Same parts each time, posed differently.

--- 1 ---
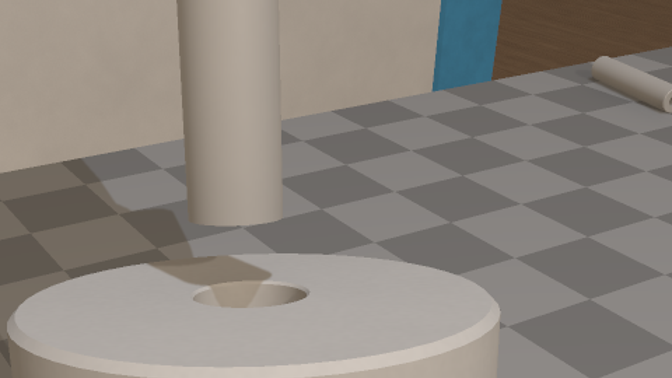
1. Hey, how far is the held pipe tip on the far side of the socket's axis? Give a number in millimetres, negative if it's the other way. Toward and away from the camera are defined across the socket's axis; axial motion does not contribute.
5.6
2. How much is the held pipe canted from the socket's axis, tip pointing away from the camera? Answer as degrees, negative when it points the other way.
0
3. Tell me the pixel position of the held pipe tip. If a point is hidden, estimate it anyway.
(235, 218)

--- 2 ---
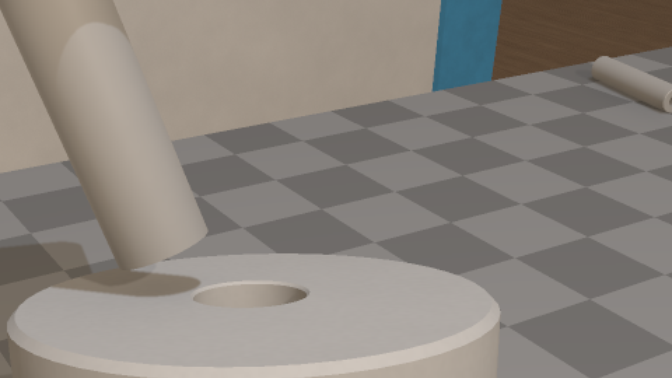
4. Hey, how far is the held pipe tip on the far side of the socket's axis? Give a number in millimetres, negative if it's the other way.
3.5
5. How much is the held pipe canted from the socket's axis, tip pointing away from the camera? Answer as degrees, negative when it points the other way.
3
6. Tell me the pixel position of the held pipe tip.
(163, 248)

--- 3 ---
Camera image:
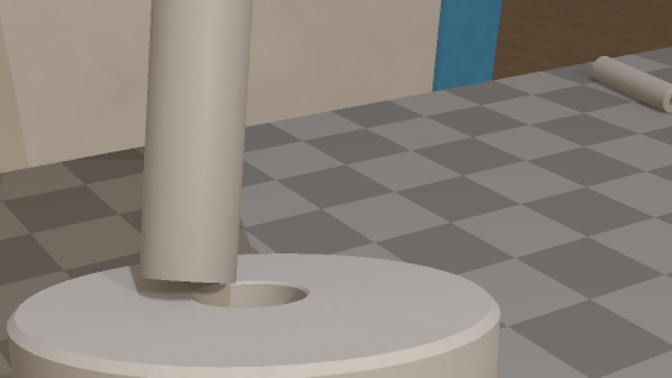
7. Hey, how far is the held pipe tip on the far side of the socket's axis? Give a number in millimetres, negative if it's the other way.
2.1
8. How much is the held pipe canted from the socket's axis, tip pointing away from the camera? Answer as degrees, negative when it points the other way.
-10
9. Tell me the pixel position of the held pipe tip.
(187, 279)

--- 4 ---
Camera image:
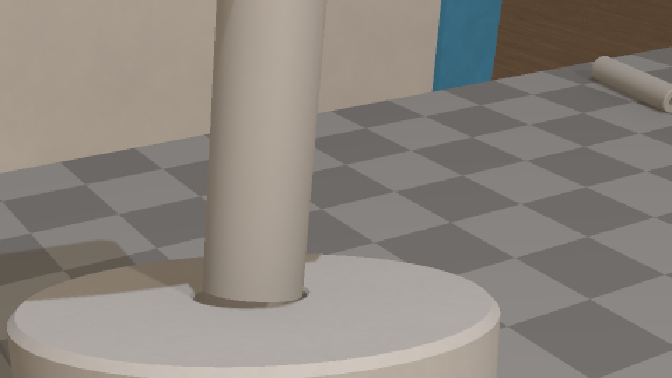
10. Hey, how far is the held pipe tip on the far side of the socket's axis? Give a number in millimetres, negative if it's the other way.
-1.8
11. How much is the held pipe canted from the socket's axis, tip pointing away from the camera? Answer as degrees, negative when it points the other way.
-1
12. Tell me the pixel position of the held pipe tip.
(252, 291)

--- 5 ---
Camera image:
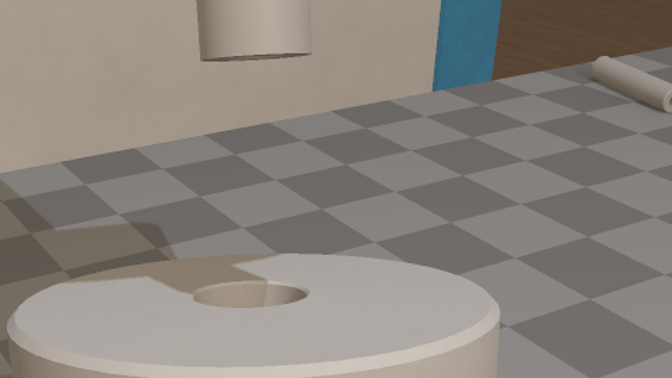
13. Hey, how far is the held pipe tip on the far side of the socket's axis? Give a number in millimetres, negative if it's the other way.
-4.1
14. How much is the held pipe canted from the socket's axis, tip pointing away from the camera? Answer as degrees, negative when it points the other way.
-2
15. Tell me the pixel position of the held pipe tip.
(256, 57)

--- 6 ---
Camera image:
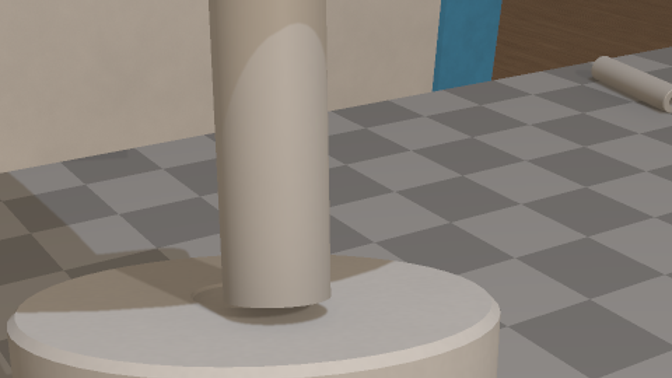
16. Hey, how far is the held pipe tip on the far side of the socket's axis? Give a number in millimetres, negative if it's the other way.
-7.8
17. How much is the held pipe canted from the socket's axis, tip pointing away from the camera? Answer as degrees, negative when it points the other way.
-3
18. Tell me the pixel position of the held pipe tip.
(276, 297)

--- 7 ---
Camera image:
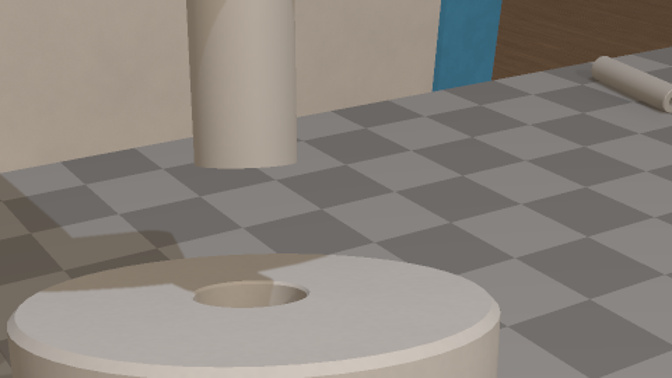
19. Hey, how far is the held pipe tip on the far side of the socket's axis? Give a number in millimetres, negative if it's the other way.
0.0
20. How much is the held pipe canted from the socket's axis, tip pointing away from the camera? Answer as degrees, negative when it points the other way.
0
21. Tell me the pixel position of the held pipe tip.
(245, 163)

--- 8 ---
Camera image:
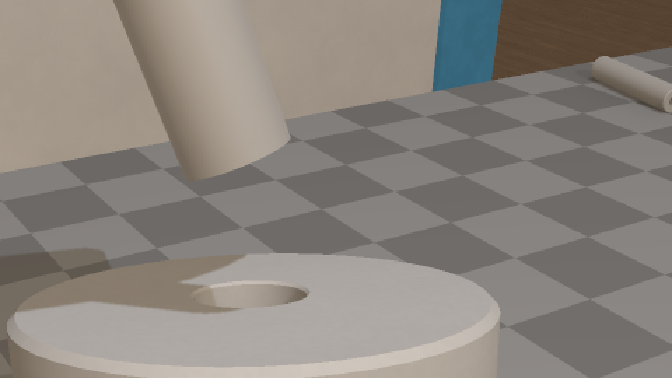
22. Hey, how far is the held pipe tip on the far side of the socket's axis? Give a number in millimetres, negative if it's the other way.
-7.6
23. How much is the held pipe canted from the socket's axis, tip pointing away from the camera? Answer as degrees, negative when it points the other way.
5
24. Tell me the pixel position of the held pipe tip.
(237, 157)
